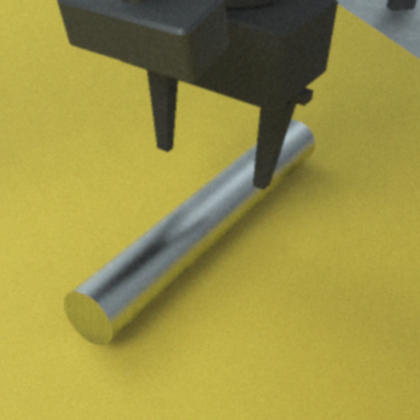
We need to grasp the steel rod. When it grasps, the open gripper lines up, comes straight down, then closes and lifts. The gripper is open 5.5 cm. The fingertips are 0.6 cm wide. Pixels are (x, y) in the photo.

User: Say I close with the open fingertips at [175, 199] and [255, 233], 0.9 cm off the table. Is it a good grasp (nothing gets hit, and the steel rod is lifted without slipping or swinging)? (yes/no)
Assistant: yes
